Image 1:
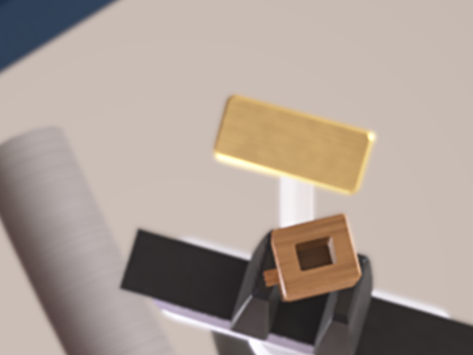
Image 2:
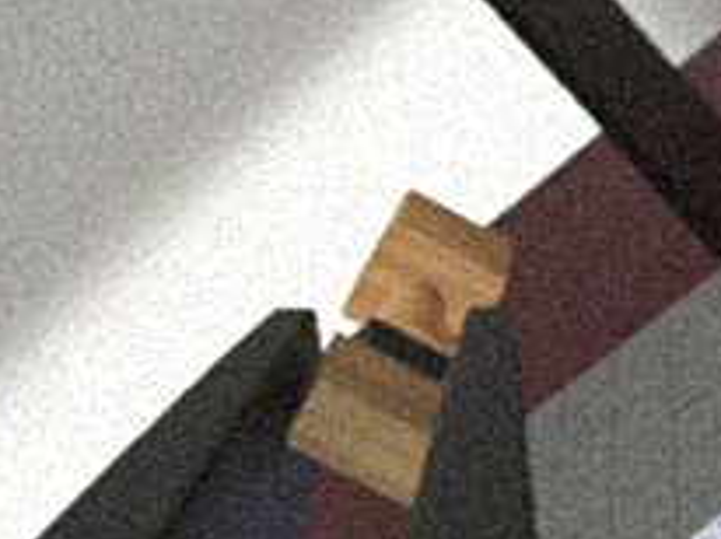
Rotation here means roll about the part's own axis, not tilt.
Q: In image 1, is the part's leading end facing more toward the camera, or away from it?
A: Toward

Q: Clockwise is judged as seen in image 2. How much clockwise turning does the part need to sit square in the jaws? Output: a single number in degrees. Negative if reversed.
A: -29.8

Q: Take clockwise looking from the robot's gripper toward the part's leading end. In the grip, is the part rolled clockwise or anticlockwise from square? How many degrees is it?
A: 29.8° clockwise
